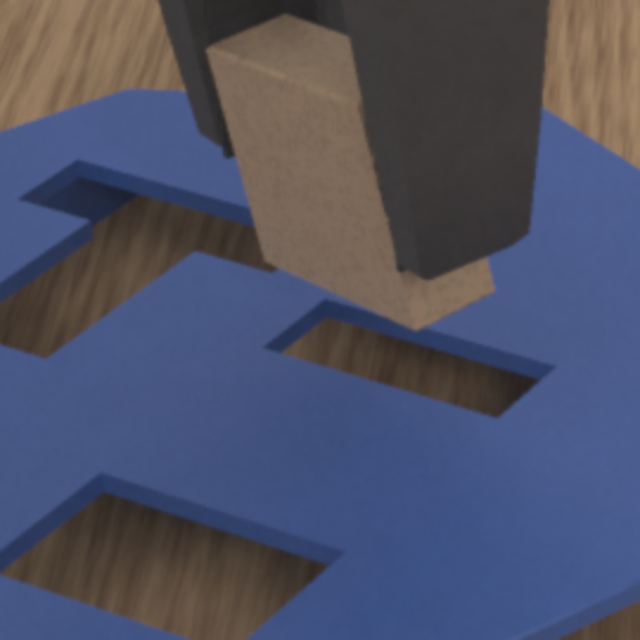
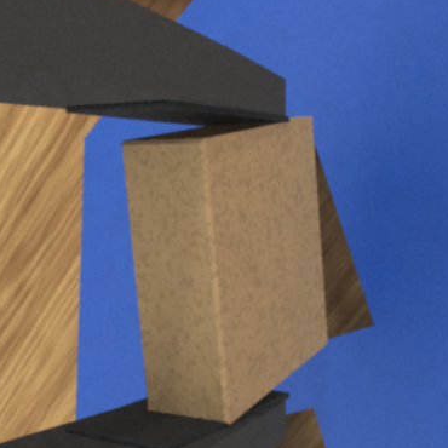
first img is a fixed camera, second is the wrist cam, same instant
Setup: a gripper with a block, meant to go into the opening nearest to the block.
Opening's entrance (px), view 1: (409,357)
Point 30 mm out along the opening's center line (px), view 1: (387,149)
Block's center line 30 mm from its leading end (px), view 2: (173,283)
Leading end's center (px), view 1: (378,279)
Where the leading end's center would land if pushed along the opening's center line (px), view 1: (388,372)
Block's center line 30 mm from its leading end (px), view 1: (321,57)
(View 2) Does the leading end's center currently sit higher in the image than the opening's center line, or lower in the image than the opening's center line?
Higher
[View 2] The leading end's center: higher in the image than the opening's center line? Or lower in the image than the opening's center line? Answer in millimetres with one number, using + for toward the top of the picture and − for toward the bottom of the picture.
0.7
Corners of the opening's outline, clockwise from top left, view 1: (261,347), (325,298), (557,366), (497,418)
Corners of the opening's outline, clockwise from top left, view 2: (243,148), (306,119), (374,325), (305,346)
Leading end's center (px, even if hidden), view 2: (285,230)
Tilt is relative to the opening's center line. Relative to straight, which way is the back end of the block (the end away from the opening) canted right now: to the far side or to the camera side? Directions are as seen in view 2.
Camera side
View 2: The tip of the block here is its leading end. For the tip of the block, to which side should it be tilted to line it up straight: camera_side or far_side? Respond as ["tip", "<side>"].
["tip", "camera_side"]
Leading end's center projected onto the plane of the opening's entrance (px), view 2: (326,226)
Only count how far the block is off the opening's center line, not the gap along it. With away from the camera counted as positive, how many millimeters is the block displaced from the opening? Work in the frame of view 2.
-4.0 mm
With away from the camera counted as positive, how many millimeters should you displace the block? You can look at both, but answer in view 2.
4.0 mm
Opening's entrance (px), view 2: (306,232)
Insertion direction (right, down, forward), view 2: [0.51, 0.00, 0.86]
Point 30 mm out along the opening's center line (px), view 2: (201,244)
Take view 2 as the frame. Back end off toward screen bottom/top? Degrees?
Toward screen bottom, 9°
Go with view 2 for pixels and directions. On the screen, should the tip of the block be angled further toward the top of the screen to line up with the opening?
No
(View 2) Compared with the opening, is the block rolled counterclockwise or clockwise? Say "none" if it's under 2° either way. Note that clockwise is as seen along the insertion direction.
Clockwise
